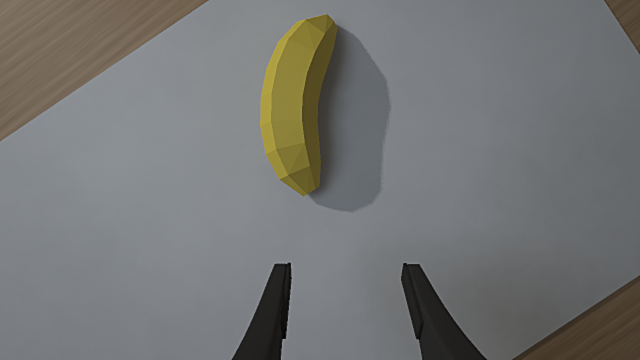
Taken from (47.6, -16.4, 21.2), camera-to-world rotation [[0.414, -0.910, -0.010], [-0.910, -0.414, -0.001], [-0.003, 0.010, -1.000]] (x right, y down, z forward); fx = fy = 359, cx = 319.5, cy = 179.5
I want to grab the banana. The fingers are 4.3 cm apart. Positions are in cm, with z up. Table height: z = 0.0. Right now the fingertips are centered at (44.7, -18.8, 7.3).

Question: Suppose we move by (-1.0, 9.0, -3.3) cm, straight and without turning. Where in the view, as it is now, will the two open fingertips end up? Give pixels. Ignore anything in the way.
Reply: (118, 194) and (207, 195)

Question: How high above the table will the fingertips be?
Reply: 4.0 cm

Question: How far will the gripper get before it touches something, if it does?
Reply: All the way

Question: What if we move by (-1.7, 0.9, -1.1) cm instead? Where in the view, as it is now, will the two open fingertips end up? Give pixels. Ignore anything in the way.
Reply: (256, 291) and (358, 291)

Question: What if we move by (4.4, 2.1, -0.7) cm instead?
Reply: (290, 146) and (395, 146)

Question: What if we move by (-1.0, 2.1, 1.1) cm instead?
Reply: (225, 279) and (345, 279)

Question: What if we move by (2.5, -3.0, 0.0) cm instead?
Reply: (387, 242) and (498, 242)

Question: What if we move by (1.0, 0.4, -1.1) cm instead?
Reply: (294, 237) and (396, 237)

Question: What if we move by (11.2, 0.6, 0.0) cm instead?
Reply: (397, 1) and (509, 1)

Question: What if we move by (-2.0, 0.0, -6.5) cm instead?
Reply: (286, 271) and (362, 272)
